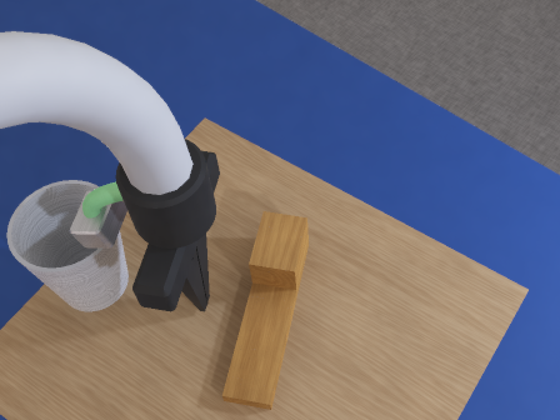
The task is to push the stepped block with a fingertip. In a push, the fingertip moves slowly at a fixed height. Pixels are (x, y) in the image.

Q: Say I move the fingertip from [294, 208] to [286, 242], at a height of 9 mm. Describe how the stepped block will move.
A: It slides along with almost no turn.
